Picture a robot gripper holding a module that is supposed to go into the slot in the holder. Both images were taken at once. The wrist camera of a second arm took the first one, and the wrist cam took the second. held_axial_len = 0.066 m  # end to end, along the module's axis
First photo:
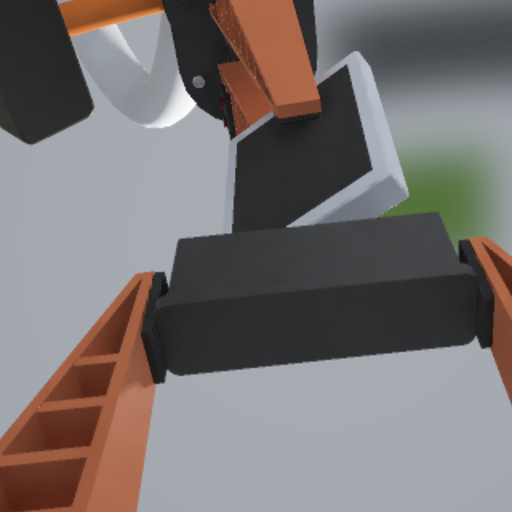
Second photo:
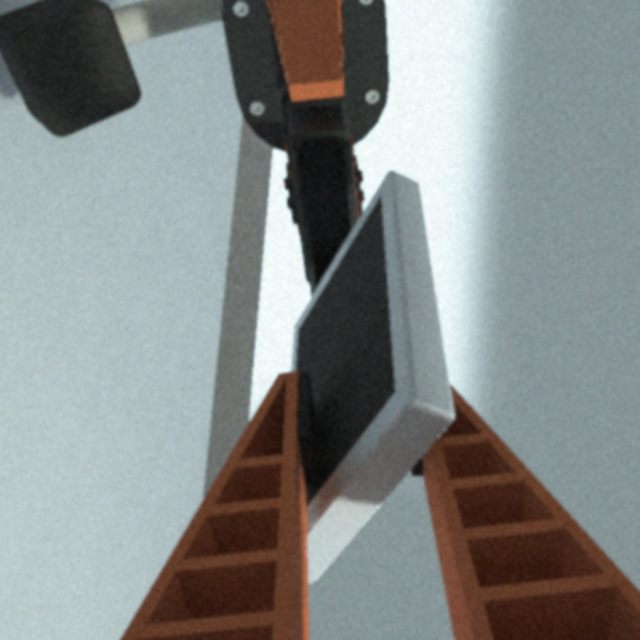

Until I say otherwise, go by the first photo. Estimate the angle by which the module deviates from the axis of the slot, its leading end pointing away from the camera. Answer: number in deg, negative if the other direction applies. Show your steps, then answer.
Leading end at (310, 243)
50 mm back along its center line: (300, 133)
If it were straight, that would be at (300, 146)
The difference has a component of 14.0 px closer to the camera
At about 3.46 px/mm, that's 14.0 / 3.46 = 4.0 mm
Its back end leans asin(4.0 / 50) = 5° that way, so its leading end points farther from the camera
Final answer: 5

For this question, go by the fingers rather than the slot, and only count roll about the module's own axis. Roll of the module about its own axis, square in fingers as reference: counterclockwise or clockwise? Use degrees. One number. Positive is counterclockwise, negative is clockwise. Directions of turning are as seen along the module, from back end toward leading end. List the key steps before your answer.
Across its leading end, its midline runs from (229, 295) to (399, 186)
Square in the fingers, that would run from (204, 253) to (416, 232)
So it's rolled about 32° clockwise
Final answer: -32

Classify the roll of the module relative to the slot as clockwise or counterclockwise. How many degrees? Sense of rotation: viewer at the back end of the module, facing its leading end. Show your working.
Across its leading end, its midline runs from (229, 295) to (399, 186)
Matched to the slot, that would run from (204, 253) to (416, 232)
So it's rolled about 32° clockwise
Final answer: Clockwise, 32°

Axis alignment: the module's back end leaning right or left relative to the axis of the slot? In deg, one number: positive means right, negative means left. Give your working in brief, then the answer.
Leading end at (310, 243)
50 mm back along its center line: (300, 133)
If it were straight, that would be at (300, 146)
The difference has a component of 1.5 px right
At about 3.74 px/mm, that's 1.5 / 3.74 = 0.4 mm
Its back end leans asin(0.4 / 50) = 0° that way
Final answer: 0

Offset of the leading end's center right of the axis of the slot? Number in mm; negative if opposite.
0.0

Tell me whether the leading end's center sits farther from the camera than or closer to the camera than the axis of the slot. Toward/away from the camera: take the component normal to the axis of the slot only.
Farther
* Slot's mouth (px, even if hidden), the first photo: (311, 251)
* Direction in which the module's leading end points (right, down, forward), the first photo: [0.06, 0.58, -0.81]
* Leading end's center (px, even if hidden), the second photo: (352, 260)
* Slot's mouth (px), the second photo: (330, 238)
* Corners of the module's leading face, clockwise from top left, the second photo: (390, 170), (418, 183), (320, 336), (295, 326)
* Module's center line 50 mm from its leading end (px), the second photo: (355, 427)
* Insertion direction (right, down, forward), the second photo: [-0.11, -0.64, 0.76]
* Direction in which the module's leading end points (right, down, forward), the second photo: [-0.03, -0.65, 0.76]
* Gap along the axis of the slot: 10.0 mm
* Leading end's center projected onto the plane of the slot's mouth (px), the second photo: (348, 236)
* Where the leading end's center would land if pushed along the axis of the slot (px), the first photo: (313, 268)

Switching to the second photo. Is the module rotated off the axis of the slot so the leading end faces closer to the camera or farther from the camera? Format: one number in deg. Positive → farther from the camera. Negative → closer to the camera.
0
